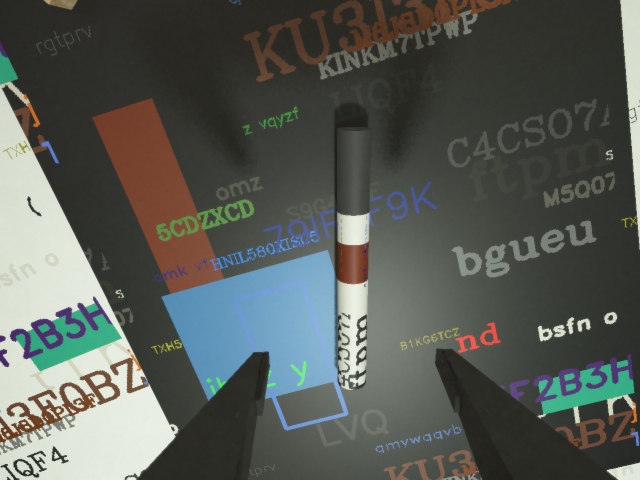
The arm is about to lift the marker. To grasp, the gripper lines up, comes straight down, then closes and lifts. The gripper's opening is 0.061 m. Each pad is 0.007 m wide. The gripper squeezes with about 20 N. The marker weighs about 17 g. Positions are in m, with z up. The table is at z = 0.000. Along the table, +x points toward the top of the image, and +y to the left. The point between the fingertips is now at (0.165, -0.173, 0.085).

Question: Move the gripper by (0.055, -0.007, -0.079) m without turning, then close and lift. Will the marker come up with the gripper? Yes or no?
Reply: Yes

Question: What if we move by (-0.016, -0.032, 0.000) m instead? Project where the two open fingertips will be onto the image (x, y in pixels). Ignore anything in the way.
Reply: (355, 393) and (516, 390)

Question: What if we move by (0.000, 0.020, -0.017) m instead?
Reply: (224, 334) and (376, 331)

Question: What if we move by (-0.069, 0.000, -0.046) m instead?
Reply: (282, 424) and (403, 422)

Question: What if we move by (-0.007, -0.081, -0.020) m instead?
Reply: (471, 344) and (618, 342)

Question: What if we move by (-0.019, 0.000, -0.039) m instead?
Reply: (278, 346) and (412, 344)

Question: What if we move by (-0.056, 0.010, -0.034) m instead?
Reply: (258, 420) and (387, 418)

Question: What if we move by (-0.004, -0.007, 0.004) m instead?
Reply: (287, 373) and (455, 370)
